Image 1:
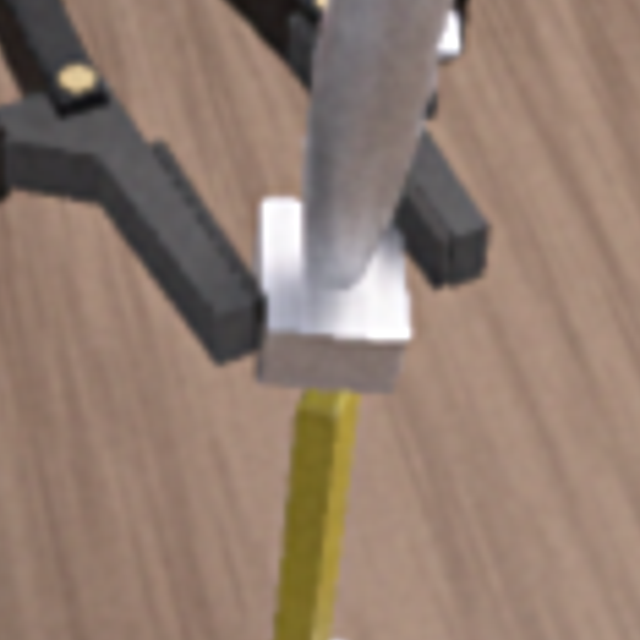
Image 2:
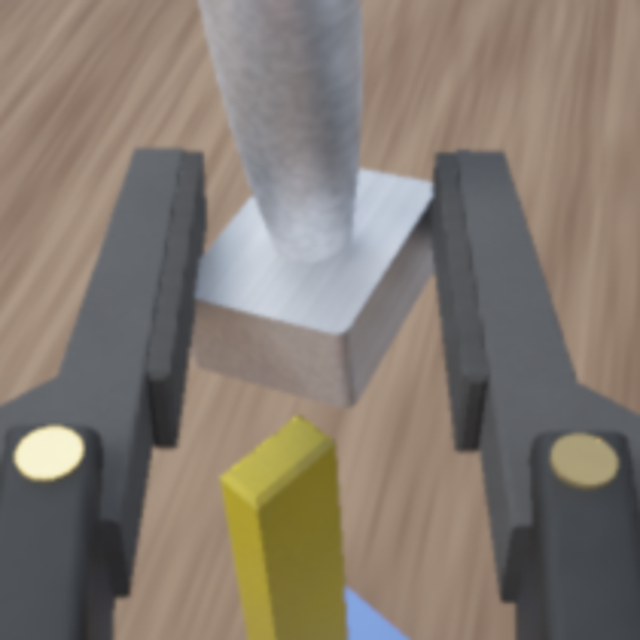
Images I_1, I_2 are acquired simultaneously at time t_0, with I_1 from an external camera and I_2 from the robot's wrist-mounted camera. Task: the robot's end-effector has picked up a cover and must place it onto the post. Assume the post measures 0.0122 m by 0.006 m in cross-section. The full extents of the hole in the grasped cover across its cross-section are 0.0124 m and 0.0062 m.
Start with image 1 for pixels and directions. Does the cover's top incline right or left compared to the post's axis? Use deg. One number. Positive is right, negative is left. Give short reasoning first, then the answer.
Leading end at [321, 324]
50 mm back along its center line: [387, 11]
If it were straight, that would be at [355, 1]
The difference has a component of 32.4 px right
At about 8.83 px/mm, that's 32.4 / 8.83 = 3.7 mm
Its top leans asin(3.7 / 50) = 4° that way, so its leading end points left
So: 4

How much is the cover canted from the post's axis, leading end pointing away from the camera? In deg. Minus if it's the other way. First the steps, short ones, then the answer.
Leading end at [321, 324]
50 mm back along its center line: [387, 11]
If it were straight, that would be at [355, 1]
The difference has a component of 6.9 px closer to the camera
At about 5.13 px/mm, that's 6.9 / 5.13 = 1.3 mm
Its top leans asin(1.3 / 50) = 1° that way, so its leading end points farther from the camera
So: 1

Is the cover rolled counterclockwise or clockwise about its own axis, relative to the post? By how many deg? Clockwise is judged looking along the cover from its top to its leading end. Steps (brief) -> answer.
Across its leading end, its midline runs from [252, 319] to [391, 330]
Matched to the post, that would run from [256, 303] to [388, 346]
So it's rolled about 20° counterclockwise
So: counterclockwise, 20 deg

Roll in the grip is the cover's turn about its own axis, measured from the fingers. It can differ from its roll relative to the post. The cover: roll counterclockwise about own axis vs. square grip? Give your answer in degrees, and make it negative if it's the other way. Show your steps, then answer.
Across its leading end, its midline runs from [252, 319] to [391, 330]
Square in the fingers, that would run from [259, 340] to [383, 309]
So it's rolled about 25° clockwise
So: -25

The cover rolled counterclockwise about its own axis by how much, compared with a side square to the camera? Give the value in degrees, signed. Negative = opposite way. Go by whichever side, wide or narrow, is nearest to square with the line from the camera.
10

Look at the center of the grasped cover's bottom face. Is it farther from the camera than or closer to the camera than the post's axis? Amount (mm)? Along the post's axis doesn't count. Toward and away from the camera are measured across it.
closer, 7.6 mm

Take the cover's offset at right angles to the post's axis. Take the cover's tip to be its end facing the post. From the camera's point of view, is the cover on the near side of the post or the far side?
The near side.

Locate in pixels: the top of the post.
[330, 380]

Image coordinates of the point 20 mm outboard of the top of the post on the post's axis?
[342, 268]

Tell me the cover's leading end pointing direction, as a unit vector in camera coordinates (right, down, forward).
[-0.06, 0.66, 0.75]

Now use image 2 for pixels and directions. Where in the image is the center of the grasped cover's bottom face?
[321, 311]

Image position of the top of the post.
[278, 455]

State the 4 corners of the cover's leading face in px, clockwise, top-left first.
[295, 227], [442, 258], [352, 413], [190, 367]

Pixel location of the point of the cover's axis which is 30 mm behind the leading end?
[288, 61]

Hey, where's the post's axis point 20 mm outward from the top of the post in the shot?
[263, 330]

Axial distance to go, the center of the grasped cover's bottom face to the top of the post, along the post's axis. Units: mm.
16.8 mm

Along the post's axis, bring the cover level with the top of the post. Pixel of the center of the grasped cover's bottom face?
[328, 414]

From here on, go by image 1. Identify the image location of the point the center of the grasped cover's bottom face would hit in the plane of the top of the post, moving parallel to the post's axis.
[312, 417]

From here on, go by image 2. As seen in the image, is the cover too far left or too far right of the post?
Too far right
